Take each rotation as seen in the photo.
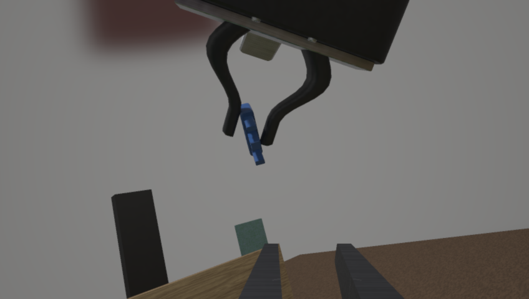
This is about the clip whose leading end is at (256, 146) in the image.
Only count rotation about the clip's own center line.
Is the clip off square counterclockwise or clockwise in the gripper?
counterclockwise
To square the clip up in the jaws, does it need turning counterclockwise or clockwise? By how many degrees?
30.3° clockwise
